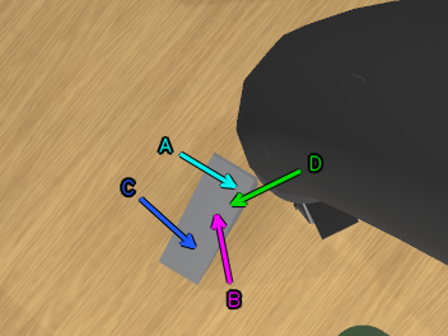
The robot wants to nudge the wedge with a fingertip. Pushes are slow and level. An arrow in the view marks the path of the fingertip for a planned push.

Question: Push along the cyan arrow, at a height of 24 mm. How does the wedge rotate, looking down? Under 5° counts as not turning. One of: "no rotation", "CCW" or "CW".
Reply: CW

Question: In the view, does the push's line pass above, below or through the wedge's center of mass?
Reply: Above it

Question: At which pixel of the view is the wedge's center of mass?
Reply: (215, 206)

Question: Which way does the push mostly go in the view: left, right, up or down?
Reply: right
